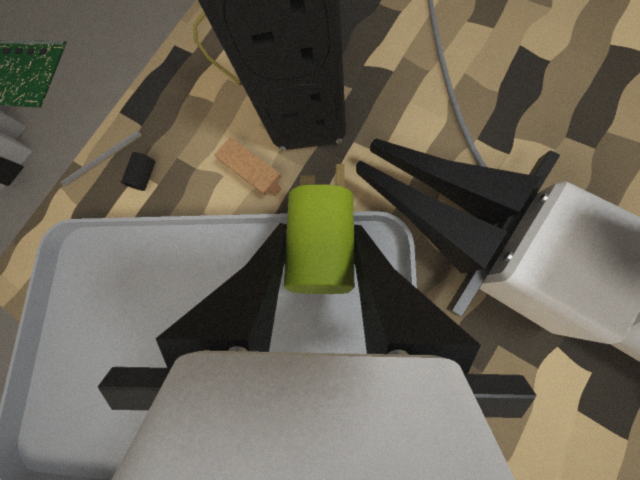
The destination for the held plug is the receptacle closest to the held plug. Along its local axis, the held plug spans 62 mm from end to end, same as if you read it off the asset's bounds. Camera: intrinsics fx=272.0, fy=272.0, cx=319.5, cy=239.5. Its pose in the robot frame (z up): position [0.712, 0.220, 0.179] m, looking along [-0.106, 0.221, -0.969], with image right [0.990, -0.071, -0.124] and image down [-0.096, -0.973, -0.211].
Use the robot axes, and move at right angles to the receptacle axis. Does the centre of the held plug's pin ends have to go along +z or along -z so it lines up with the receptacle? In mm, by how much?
-z, 1.0 mm
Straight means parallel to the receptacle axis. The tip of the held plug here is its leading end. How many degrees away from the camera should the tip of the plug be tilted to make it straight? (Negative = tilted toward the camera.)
-3°
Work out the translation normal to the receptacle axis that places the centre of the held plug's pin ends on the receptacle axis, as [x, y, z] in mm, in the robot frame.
[-8.3, 0.0, -1.0]
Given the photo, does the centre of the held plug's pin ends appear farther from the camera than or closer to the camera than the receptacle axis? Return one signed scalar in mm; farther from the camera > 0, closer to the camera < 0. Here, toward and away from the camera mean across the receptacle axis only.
-1.9
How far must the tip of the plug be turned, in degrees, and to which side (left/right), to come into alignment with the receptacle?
5 degrees, left
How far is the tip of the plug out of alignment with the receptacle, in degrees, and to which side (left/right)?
5 degrees, right
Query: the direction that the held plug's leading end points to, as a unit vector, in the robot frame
[0.08, 0.99, -0.07]
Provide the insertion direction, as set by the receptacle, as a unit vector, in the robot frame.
[0.00, 1.00, 0.00]
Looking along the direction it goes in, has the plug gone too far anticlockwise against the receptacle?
No
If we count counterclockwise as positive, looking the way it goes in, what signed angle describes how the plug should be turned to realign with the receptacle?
8°
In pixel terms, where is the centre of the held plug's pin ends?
x=321, y=176
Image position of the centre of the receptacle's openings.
x=302, y=114
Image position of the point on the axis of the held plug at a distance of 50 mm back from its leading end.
x=319, y=265
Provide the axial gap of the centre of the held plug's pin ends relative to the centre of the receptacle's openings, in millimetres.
41.9 mm
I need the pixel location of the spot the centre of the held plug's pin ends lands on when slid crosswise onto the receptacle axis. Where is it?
x=306, y=179
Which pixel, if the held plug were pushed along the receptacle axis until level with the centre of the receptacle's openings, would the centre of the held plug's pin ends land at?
x=316, y=111
